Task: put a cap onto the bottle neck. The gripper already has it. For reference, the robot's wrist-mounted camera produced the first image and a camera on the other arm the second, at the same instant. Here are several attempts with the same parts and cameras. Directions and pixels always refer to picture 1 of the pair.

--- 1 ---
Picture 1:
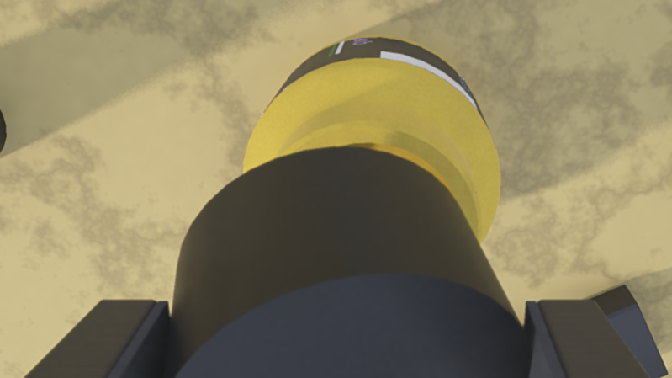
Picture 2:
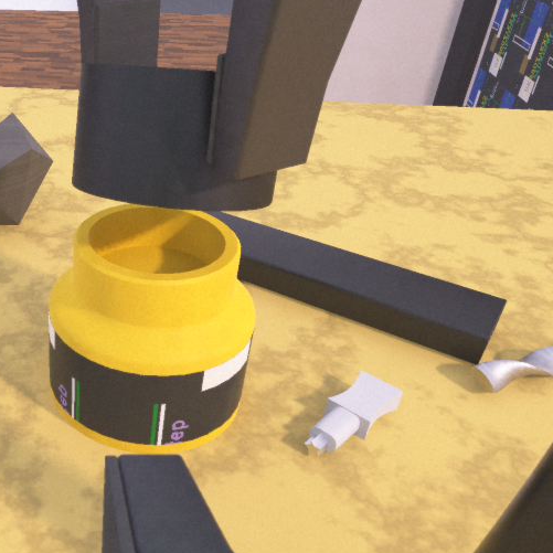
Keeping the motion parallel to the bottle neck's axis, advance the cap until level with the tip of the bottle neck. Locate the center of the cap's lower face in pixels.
x=338, y=226
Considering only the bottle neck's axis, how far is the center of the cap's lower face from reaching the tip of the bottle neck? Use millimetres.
18 mm

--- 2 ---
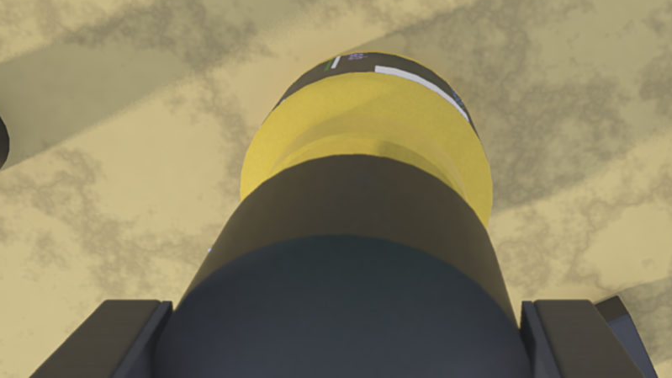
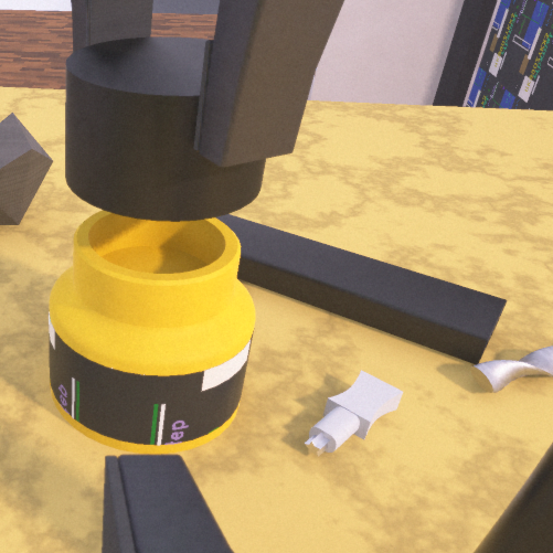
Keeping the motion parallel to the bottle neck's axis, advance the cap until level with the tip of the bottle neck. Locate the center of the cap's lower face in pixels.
x=361, y=240
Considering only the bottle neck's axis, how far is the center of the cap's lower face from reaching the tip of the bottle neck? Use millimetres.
20 mm

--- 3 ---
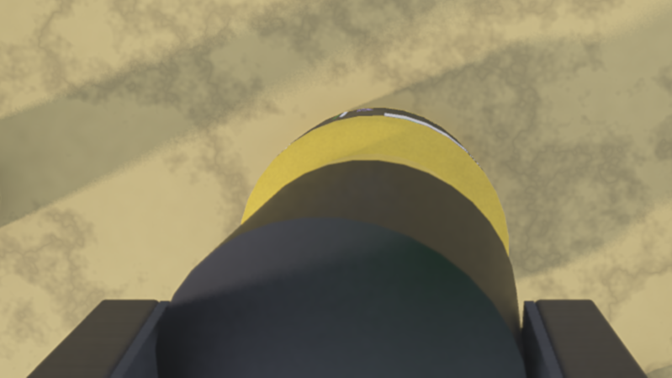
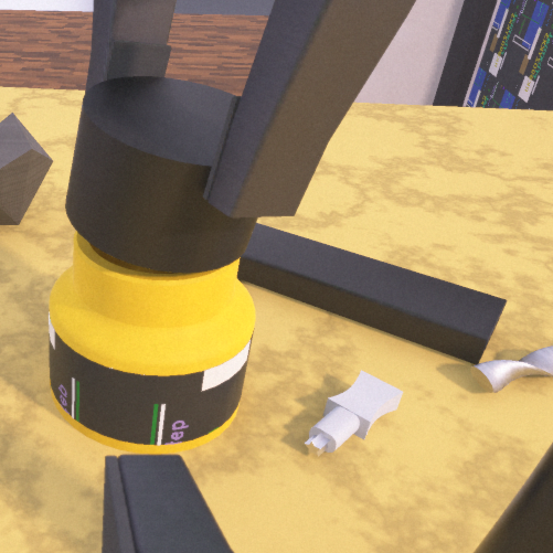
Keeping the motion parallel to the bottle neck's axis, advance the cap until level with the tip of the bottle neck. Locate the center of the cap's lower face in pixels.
x=373, y=285
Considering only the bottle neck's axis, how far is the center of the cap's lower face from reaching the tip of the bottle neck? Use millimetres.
6 mm

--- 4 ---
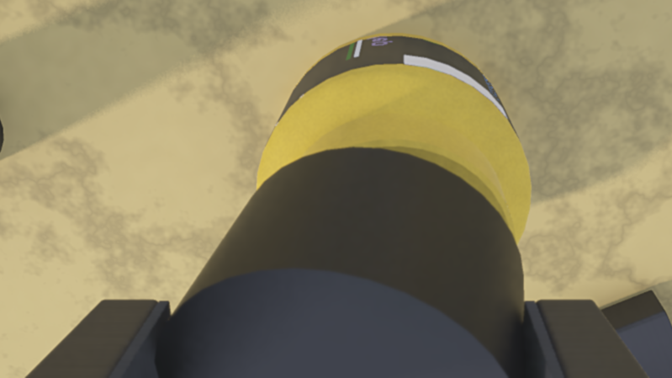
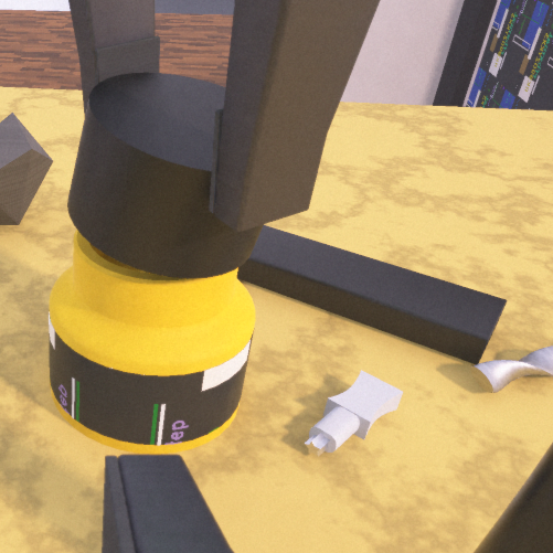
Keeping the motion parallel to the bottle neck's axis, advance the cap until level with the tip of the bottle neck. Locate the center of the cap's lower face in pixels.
x=377, y=249
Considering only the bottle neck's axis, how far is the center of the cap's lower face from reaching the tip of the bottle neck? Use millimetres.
8 mm
